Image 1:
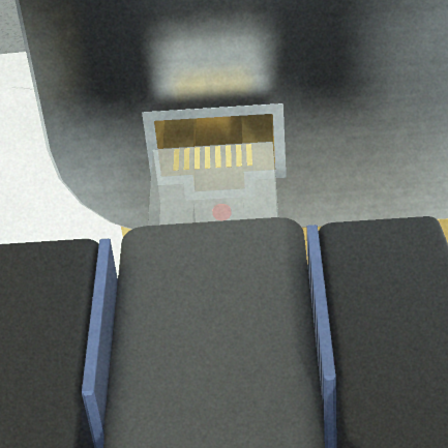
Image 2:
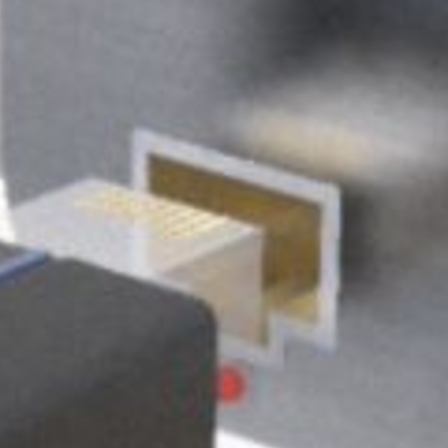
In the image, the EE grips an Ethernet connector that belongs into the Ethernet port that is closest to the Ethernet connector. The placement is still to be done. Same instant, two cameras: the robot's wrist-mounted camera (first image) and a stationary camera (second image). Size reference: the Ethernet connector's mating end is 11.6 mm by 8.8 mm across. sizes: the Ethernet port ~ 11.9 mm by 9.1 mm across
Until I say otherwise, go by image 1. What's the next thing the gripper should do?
It's lined up and straight, so push it straight in.
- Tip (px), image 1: [215, 171]
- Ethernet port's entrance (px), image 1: [215, 145]
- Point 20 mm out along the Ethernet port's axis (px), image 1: [217, 274]
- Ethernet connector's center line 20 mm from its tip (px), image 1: [216, 309]
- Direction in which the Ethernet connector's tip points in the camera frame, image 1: [-0.03, -0.65, 0.76]
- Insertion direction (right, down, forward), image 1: [-0.03, -0.65, 0.76]
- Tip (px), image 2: [177, 260]
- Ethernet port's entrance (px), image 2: [233, 237]
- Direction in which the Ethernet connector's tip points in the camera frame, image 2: [0.63, -0.22, 0.74]
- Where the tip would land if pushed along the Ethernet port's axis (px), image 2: [232, 237]
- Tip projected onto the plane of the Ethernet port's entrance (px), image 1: [215, 145]
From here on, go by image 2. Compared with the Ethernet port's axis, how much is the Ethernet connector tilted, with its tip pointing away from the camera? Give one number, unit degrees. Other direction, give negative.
0
